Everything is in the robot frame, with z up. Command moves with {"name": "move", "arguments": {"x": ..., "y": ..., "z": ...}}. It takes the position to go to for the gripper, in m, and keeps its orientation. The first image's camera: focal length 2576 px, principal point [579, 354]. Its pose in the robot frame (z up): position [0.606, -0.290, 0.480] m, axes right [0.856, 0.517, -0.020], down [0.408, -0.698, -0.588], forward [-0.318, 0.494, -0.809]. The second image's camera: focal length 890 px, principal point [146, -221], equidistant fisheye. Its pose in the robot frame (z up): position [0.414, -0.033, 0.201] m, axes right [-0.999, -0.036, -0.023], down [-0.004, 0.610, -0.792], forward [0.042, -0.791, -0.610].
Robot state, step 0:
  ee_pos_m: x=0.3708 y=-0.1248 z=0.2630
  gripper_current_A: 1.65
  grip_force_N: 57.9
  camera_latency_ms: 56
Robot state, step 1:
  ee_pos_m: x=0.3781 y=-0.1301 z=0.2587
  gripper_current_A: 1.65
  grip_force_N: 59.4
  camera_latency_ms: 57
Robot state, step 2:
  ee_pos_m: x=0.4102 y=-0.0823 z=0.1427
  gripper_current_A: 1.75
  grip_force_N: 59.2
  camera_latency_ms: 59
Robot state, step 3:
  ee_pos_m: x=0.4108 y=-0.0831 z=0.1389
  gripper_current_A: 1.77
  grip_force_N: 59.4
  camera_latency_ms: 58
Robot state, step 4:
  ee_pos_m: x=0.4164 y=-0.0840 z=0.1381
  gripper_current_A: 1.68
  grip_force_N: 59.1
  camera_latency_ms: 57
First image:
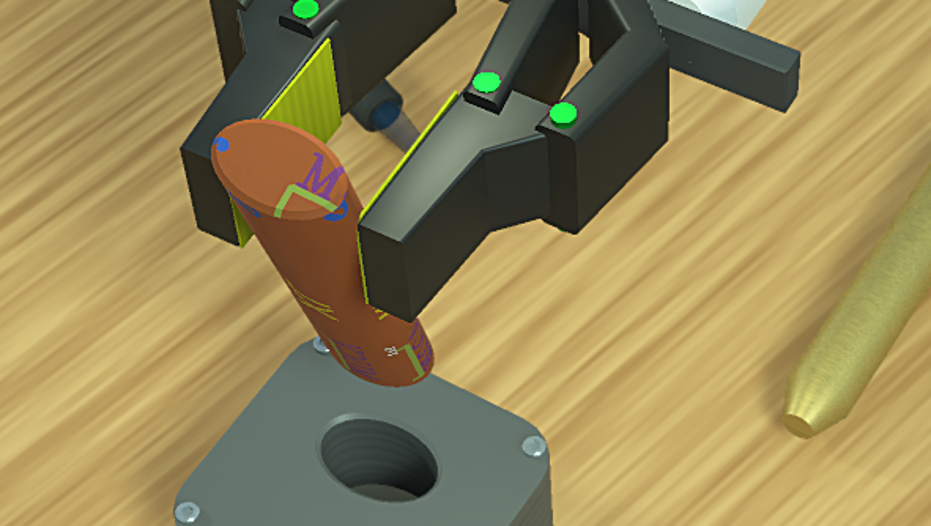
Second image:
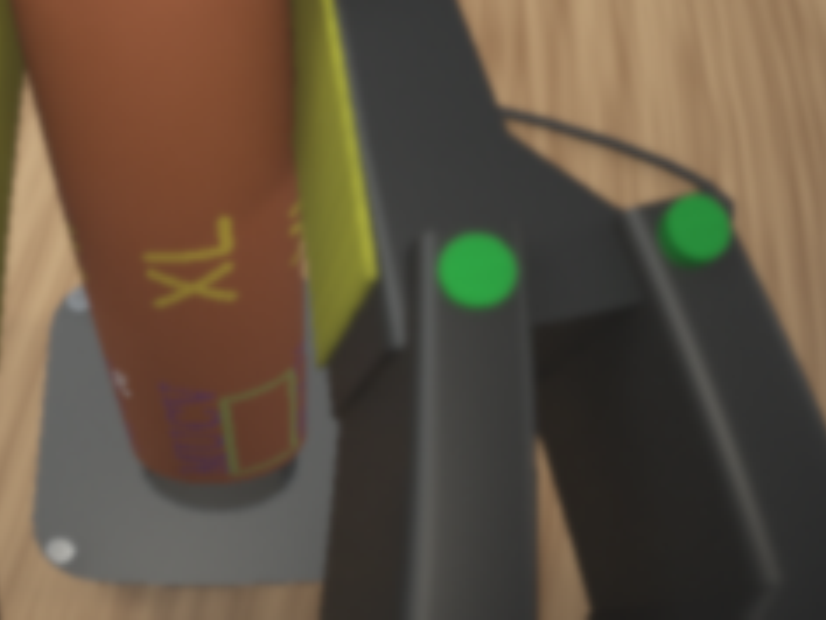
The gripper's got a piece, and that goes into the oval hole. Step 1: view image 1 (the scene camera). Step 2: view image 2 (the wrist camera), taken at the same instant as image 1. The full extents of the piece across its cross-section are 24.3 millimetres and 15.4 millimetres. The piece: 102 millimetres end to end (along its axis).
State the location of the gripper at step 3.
x=0.4108 y=-0.0831 z=0.1389

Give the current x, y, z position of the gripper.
x=0.4164 y=-0.0840 z=0.1381

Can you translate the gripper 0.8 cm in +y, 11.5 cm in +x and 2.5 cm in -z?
{"name": "move", "arguments": {"x": 0.5314, "y": -0.0760, "z": 0.1131}}

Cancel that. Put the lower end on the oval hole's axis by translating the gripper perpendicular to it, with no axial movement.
{"name": "move", "arguments": {"x": 0.4142, "y": -0.0866, "z": 0.1381}}
